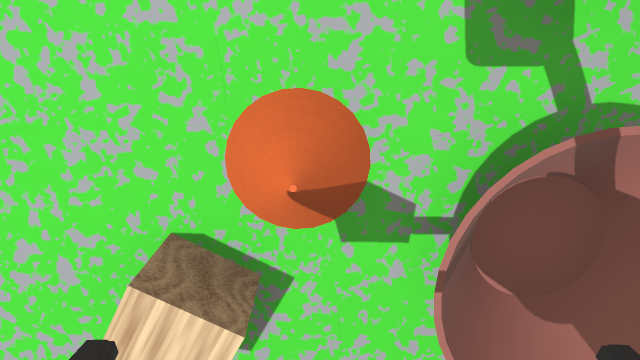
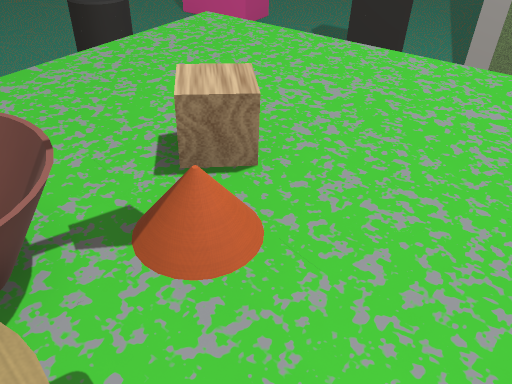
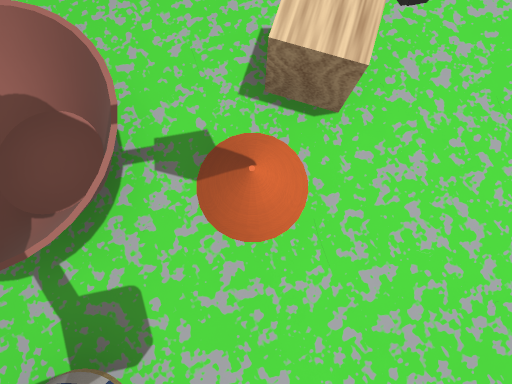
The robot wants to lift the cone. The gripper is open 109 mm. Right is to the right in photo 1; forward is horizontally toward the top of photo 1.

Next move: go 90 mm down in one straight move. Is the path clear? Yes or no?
No
